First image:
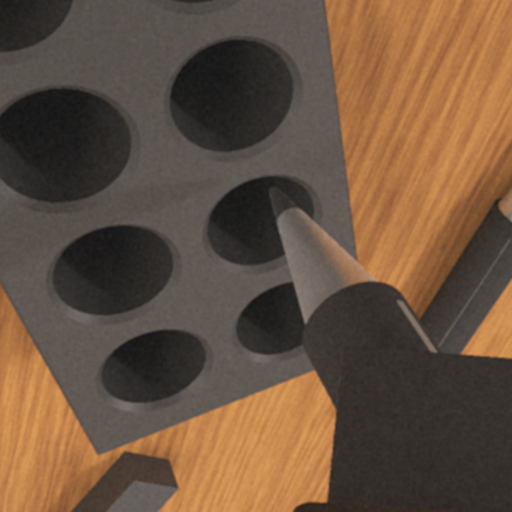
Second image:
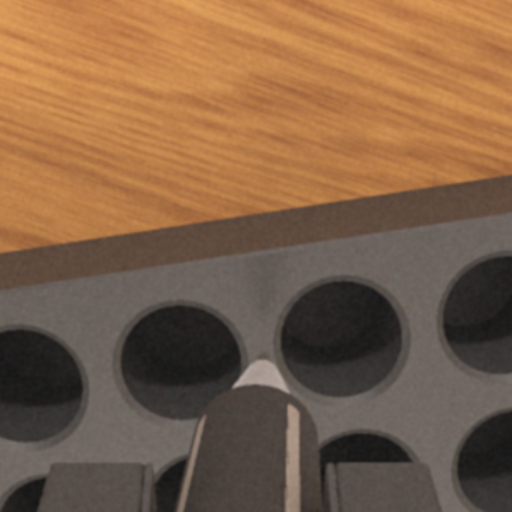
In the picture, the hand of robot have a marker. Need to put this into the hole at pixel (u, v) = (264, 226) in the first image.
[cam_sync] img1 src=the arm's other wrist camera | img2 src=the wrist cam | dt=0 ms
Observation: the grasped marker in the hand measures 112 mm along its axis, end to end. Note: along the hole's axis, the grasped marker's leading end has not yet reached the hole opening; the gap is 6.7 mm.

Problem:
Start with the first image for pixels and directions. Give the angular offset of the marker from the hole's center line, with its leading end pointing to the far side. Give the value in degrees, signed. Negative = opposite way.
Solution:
3

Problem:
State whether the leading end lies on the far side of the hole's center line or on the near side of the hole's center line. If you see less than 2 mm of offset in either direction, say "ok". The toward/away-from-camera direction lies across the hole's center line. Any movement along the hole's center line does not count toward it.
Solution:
near side

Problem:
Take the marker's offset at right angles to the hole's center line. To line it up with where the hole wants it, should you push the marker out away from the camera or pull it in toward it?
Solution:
Push out
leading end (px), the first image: [273, 190]
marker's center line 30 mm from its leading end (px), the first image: [341, 302]
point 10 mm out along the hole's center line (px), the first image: [282, 261]
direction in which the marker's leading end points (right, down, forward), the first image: [-0.44, -0.61, 0.66]
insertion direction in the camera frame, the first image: [-0.44, -0.65, 0.61]
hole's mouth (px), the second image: [342, 342]
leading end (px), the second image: [264, 356]
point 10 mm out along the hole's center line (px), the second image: [348, 360]
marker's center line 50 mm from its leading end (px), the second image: [250, 493]
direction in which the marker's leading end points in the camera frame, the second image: [0.06, -0.30, 0.95]
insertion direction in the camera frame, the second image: [0.00, -0.30, 0.96]
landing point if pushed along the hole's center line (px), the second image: [263, 344]
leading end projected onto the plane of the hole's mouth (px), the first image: [260, 168]

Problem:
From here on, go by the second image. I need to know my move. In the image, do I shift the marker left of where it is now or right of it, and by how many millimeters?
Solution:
Right of it, 13 mm
